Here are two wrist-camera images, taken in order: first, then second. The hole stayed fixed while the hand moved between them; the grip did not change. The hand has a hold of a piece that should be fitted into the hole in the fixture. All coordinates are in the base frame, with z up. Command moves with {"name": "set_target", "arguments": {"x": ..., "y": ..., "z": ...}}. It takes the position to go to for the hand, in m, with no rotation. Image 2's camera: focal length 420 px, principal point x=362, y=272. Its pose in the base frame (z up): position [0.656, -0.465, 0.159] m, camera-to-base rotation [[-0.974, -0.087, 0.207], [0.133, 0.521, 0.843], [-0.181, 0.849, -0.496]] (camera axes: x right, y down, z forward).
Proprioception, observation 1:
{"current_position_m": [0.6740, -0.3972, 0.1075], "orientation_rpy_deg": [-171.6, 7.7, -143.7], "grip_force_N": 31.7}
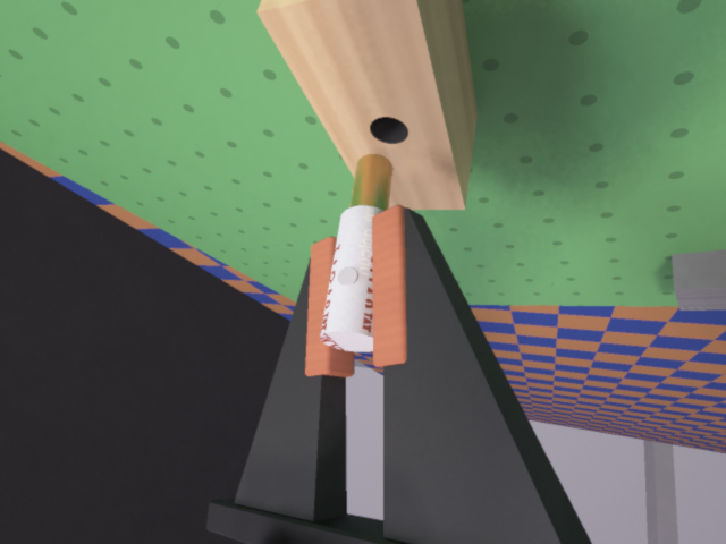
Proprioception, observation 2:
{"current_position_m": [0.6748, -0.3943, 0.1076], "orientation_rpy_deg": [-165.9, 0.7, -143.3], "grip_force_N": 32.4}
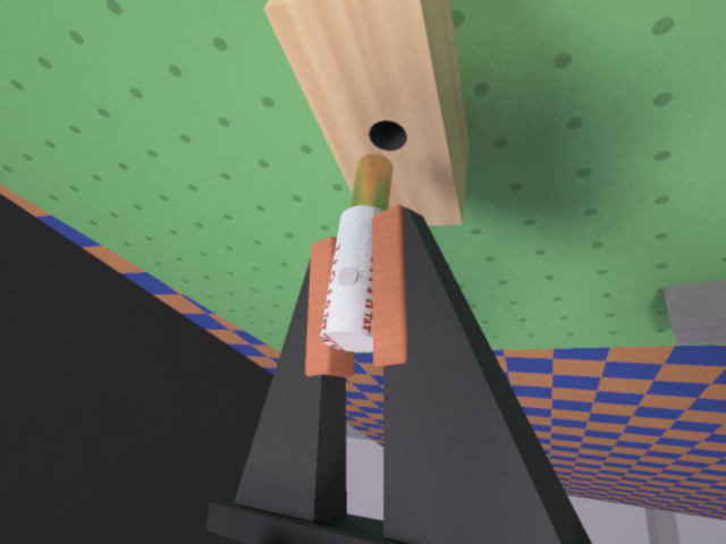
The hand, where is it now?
[0.6748, -0.3943, 0.1076]
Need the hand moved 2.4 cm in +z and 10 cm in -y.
{"name": "set_target", "arguments": {"x": 0.6748, "y": -0.4943, "z": 0.1316}}
